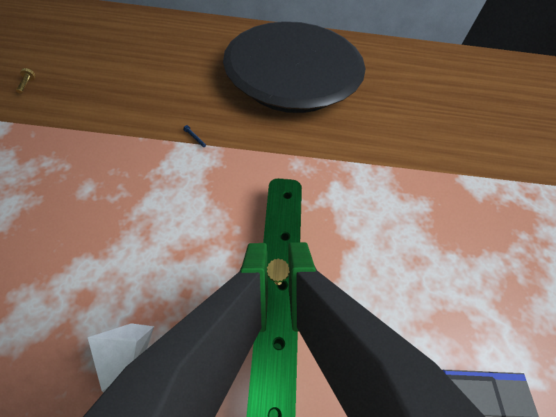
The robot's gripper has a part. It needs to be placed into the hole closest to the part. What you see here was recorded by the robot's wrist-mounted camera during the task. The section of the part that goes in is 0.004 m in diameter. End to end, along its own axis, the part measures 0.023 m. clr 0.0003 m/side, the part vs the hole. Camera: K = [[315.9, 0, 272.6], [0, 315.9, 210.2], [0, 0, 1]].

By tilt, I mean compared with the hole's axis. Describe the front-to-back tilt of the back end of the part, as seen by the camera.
Leaning toward the camera
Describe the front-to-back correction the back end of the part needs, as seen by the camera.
Leaning away from the camera
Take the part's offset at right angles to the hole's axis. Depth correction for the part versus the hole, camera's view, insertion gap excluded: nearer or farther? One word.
farther
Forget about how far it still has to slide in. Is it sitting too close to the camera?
Yes
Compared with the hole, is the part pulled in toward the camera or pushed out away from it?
Pulled in
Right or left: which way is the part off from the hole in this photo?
It's off to the left.
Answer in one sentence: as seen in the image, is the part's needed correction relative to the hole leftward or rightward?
Its needed correction is rightward.
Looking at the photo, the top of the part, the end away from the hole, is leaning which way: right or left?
left
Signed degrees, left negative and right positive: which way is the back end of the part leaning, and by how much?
-2°
